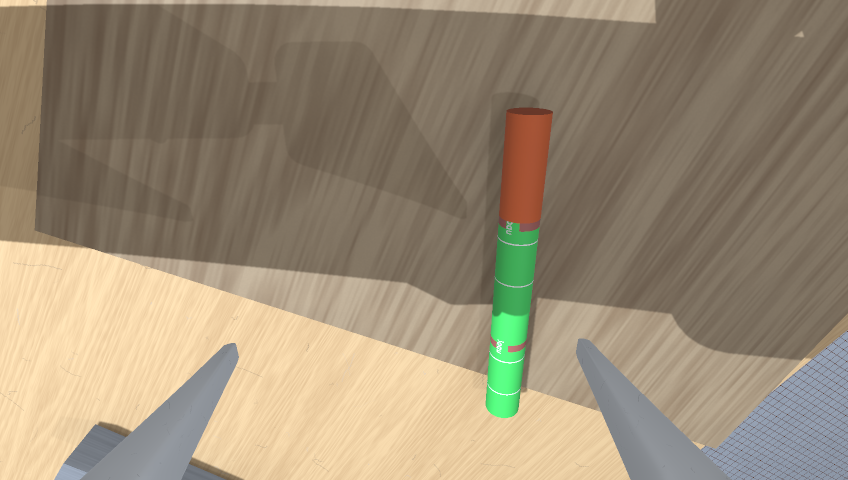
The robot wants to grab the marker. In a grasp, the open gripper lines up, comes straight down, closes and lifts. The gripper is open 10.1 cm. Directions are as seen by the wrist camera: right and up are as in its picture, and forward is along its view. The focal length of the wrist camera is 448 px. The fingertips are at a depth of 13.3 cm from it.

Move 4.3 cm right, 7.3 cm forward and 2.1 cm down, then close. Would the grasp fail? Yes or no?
No

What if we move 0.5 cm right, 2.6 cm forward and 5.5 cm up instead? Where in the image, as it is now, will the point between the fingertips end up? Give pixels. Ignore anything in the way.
(425, 176)

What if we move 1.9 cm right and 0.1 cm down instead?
(473, 352)

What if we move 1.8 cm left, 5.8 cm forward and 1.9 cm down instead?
(371, 360)

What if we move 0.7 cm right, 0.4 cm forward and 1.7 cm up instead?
(429, 289)
